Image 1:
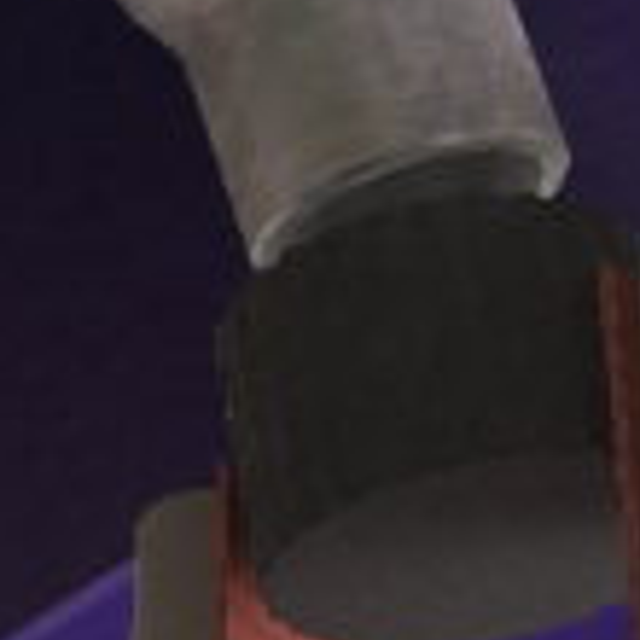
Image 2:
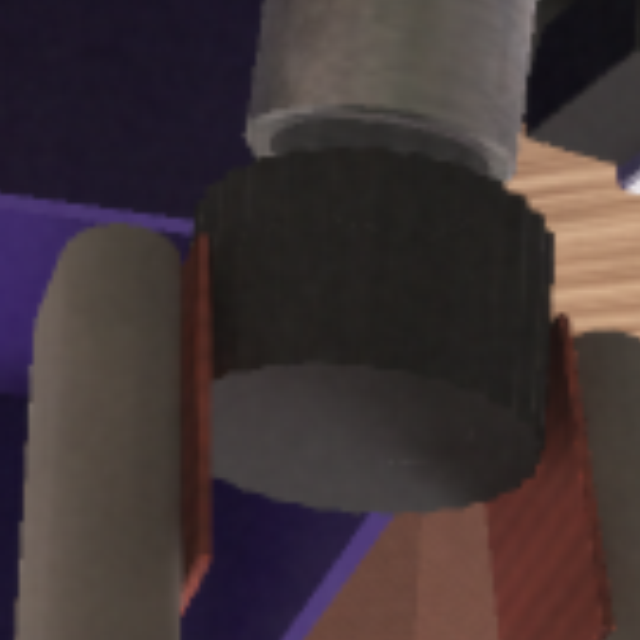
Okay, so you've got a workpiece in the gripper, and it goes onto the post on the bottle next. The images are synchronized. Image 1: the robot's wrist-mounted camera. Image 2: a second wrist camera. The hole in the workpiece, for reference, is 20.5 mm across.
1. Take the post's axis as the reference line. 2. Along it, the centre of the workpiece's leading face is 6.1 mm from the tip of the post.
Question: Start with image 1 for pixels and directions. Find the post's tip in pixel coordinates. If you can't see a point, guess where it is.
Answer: x=413, y=216
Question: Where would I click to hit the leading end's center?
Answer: x=436, y=311
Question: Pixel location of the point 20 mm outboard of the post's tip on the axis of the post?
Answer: x=531, y=544
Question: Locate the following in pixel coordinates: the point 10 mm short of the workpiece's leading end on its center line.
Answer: x=471, y=473
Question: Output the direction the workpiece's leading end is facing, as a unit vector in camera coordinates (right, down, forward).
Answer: [-0.20, -0.89, 0.41]
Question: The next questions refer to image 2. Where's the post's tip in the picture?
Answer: x=379, y=159
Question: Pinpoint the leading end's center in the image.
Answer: x=374, y=239
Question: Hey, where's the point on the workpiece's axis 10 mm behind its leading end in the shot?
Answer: x=361, y=373
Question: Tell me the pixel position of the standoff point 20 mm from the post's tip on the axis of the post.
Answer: x=342, y=443
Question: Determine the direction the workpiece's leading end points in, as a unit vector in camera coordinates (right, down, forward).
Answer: [0.08, -0.91, 0.42]
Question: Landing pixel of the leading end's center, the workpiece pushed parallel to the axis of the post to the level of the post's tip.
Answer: x=385, y=153
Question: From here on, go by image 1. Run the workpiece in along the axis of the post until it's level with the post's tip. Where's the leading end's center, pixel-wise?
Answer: x=401, y=212
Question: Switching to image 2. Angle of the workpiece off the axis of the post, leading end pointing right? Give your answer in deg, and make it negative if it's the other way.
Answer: -1.8
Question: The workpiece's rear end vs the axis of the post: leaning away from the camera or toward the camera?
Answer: Toward
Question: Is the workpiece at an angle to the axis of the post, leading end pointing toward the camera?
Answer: No
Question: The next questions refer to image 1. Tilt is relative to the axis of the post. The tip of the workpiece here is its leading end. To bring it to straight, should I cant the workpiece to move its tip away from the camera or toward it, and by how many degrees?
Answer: Tip toward the camera, 9.9°
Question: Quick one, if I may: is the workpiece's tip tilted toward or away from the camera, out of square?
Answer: Away
